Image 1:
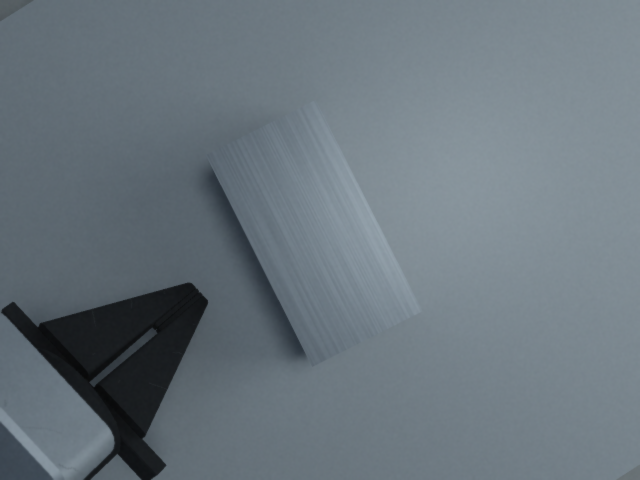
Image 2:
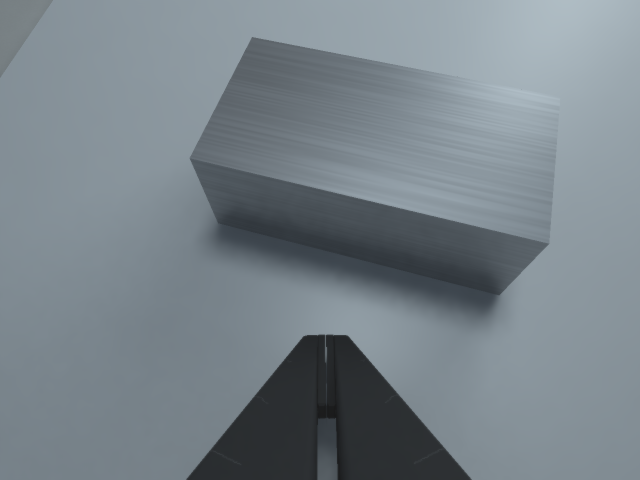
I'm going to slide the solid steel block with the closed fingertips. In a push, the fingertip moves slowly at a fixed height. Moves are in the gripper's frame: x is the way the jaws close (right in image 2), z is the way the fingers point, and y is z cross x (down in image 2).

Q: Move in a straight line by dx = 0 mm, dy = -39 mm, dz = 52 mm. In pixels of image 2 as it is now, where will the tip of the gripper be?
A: (324, 160)

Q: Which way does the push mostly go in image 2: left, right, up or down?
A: up

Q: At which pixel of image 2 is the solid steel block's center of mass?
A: (374, 165)

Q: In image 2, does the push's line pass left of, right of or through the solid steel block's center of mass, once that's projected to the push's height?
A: Left of it

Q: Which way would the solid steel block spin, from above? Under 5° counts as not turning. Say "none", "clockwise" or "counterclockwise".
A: clockwise
